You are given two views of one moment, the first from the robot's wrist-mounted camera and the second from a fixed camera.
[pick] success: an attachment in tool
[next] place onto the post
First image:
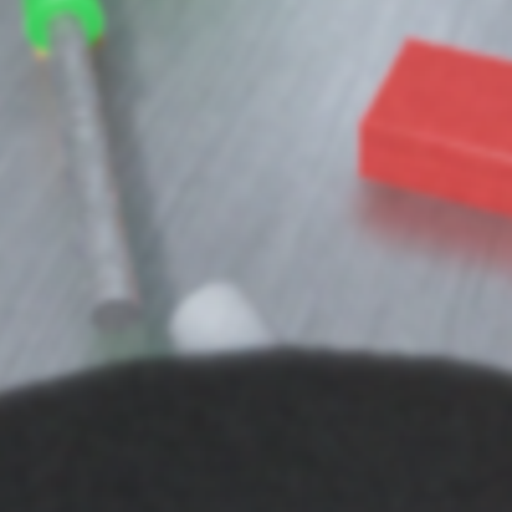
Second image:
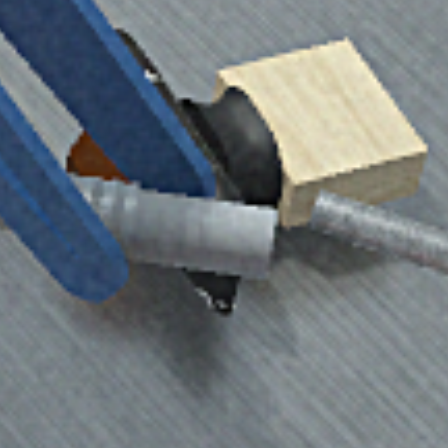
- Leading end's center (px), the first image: (209, 314)
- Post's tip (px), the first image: (116, 315)
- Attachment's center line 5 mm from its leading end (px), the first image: (226, 339)
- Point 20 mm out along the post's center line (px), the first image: (140, 434)
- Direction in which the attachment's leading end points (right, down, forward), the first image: [-0.52, -0.63, 0.58]
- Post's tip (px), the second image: (315, 208)
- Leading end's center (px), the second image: (271, 244)
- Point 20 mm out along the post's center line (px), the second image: (205, 171)
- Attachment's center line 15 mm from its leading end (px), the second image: (181, 231)
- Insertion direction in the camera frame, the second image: [0.90, 0.35, -0.27]
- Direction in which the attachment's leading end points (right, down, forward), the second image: [0.98, 0.15, -0.09]
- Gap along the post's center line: 3.8 mm
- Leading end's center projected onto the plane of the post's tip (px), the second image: (292, 251)
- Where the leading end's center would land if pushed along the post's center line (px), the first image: (203, 294)

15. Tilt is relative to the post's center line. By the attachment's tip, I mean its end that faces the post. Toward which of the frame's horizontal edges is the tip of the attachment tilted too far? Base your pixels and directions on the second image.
Toward the top edge

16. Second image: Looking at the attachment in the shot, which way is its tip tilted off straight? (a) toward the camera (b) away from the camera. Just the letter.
b

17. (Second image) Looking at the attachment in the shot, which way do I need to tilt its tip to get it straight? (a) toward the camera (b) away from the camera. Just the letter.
a

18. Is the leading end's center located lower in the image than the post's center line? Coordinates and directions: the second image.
Yes

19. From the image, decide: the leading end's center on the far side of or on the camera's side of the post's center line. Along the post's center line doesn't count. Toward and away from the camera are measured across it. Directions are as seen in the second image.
Camera's side

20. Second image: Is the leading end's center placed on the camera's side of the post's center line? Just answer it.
Yes
